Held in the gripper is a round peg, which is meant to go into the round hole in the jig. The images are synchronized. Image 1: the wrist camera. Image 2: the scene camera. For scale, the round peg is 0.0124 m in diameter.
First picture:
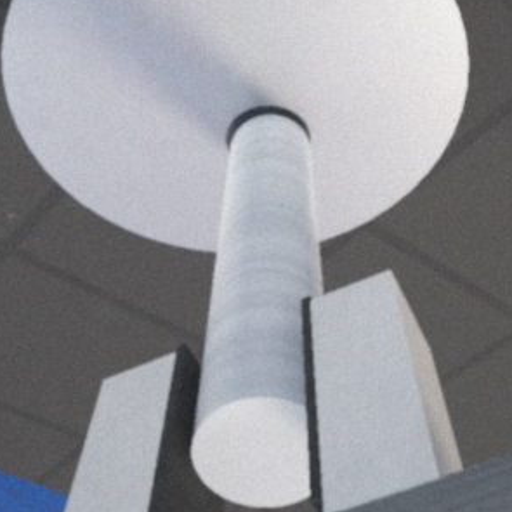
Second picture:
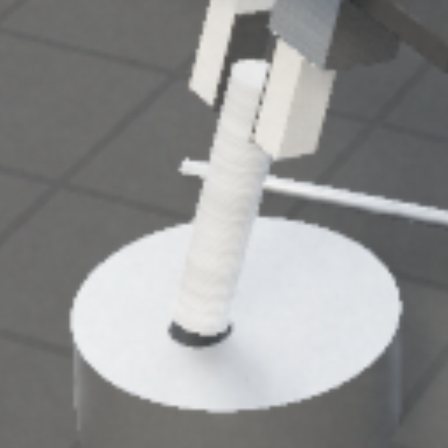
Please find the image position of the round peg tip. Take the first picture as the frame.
(270, 151)

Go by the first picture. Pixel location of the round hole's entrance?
(268, 139)

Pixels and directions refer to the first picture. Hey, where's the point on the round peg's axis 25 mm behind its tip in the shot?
(268, 238)

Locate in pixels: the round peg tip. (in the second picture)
(200, 317)

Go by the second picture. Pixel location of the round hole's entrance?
(200, 328)

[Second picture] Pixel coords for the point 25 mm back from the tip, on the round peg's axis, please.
(226, 215)

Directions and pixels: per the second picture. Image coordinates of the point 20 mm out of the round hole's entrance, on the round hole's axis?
(197, 249)

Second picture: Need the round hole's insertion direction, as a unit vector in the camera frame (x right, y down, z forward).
[-0.03, 0.91, 0.40]

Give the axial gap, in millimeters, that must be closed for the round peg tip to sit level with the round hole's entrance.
3.0 mm

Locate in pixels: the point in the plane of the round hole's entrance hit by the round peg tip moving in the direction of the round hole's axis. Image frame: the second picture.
(200, 329)

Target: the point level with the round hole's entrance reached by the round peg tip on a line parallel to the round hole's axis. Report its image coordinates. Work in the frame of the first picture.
(270, 139)

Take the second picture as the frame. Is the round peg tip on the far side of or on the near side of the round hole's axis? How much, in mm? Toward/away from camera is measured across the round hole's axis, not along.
Near side, 0.3 mm

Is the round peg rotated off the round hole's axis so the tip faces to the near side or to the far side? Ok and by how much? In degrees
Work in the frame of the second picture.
Near side, 3.3 degrees

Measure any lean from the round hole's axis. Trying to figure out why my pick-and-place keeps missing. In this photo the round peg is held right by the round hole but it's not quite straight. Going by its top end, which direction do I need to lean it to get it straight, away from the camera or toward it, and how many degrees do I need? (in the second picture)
Toward the camera, 3.3°

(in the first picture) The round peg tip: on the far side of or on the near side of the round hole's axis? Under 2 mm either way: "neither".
neither
